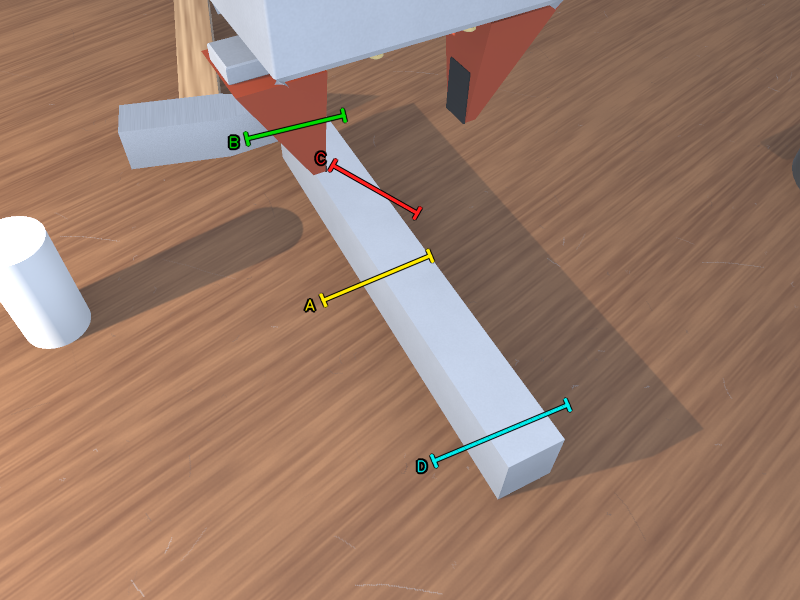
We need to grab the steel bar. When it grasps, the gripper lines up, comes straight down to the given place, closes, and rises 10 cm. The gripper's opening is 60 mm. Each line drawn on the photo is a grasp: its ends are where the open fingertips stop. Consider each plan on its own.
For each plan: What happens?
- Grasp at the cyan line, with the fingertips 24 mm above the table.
It swings in the fingers, since they grip too far from its center of mass.
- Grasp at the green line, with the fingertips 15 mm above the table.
A finger hits the hammer on the way in.
